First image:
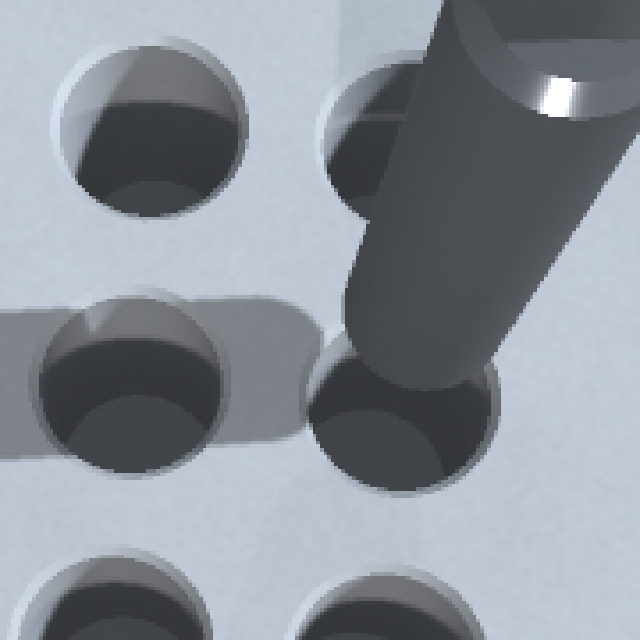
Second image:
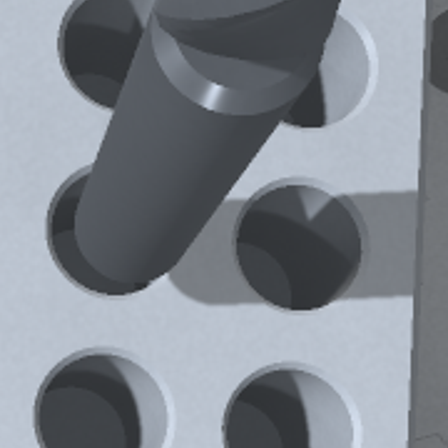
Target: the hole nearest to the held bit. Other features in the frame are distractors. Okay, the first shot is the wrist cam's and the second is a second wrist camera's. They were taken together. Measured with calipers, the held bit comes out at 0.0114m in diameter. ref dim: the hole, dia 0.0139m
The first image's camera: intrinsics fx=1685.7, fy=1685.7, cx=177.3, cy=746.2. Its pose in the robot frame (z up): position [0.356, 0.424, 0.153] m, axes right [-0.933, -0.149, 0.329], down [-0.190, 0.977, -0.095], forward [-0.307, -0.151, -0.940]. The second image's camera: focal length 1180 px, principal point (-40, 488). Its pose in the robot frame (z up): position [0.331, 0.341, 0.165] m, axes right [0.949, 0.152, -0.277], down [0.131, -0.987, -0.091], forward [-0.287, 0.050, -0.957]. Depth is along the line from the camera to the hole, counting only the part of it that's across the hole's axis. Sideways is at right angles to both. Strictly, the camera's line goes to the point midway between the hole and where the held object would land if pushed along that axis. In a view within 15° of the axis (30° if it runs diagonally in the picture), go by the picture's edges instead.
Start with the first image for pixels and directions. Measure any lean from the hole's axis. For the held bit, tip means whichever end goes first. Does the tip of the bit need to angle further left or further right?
Further right
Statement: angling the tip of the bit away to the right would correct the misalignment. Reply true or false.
true
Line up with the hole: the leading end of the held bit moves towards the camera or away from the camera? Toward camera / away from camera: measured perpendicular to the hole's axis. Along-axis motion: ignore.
Towards
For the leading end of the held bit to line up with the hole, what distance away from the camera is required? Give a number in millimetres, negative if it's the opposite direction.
-2.7
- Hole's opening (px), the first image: (399, 398)
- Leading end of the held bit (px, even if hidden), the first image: (422, 315)
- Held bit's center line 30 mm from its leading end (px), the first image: (521, 112)
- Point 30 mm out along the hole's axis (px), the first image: (465, 225)
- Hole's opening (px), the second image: (116, 229)
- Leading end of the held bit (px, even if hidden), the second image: (130, 230)
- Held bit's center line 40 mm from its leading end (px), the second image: (234, 36)
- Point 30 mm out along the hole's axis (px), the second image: (186, 123)
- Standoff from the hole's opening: 9.4 mm
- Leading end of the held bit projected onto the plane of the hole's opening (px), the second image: (112, 255)
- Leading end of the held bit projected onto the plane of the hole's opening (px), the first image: (404, 362)
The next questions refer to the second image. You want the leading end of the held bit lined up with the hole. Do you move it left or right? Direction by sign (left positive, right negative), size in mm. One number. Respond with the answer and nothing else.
-0.4
